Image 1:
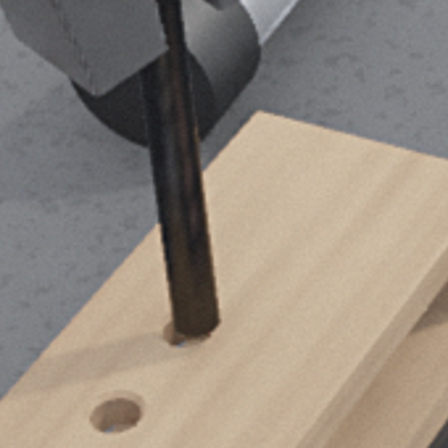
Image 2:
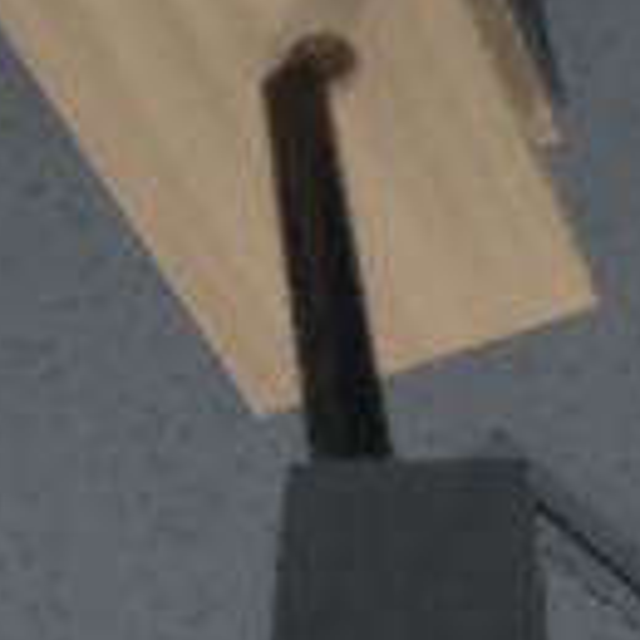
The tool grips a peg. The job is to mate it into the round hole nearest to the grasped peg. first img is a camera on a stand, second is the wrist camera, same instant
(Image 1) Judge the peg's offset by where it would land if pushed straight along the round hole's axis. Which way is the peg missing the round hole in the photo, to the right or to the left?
It's missing it to the right.
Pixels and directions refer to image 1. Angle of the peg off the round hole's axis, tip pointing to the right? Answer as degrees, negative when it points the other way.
-2.8
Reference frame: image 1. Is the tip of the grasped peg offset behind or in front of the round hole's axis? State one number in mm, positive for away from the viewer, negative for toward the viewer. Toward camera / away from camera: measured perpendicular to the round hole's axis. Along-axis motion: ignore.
-1.8
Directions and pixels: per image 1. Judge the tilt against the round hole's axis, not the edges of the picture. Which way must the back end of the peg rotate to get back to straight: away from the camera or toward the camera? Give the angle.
Toward the camera, 8.2°
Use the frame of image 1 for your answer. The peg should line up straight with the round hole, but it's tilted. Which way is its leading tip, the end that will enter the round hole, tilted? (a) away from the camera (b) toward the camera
b
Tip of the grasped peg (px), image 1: (197, 326)
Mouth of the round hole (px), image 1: (186, 326)
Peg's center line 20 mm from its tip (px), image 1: (174, 150)
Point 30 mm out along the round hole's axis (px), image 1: (138, 84)
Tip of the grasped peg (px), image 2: (293, 80)
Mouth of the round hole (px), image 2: (321, 65)
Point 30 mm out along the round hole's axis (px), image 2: (345, 468)
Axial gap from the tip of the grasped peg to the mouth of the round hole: 1.3 mm
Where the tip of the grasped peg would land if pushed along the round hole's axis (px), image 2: (293, 67)
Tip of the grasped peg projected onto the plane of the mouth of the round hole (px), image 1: (199, 336)
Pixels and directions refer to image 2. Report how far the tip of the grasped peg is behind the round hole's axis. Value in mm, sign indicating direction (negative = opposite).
0.0
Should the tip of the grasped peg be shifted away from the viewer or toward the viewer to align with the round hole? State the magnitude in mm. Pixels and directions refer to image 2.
0.0 mm
